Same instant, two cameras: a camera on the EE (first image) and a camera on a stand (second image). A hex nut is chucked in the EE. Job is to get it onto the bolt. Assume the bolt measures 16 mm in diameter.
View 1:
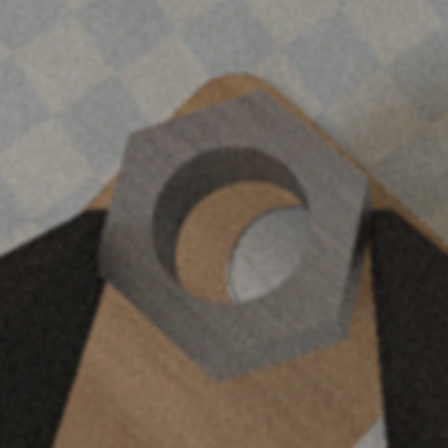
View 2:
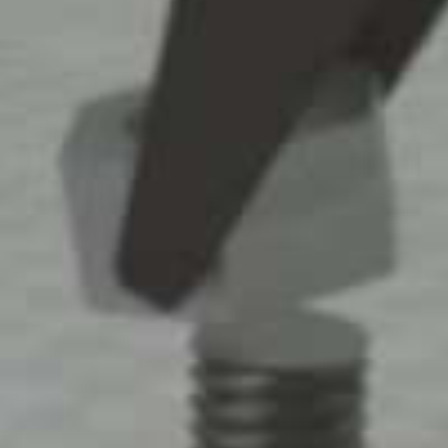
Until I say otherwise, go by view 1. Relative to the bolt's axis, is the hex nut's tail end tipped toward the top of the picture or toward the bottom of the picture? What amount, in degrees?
up, 8°

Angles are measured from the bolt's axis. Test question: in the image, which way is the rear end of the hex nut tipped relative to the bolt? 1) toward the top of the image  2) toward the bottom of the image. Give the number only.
1

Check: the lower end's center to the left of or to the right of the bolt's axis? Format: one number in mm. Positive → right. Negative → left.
-5

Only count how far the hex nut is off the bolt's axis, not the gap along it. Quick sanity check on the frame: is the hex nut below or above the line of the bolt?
Above

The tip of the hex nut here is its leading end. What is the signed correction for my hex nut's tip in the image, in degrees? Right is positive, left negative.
-8°

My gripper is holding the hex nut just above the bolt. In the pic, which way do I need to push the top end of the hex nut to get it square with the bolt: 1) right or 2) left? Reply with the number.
1
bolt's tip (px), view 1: (294, 270)
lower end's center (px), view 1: (248, 253)
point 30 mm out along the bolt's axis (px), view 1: (304, 246)
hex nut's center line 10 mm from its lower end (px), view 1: (235, 231)
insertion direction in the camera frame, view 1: [-0.05, 0.15, 0.99]
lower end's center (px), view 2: (245, 261)
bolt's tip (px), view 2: (280, 330)
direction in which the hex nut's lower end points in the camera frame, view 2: [0.19, 0.94, 0.30]
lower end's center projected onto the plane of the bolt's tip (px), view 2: (243, 344)
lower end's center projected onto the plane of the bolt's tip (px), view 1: (248, 258)

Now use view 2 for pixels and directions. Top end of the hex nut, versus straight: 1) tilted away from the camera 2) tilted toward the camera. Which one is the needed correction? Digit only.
1

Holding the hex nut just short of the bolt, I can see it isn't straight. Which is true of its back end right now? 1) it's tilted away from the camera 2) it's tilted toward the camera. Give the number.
2

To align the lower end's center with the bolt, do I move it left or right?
right

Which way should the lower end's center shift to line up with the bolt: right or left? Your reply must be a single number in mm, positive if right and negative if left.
3
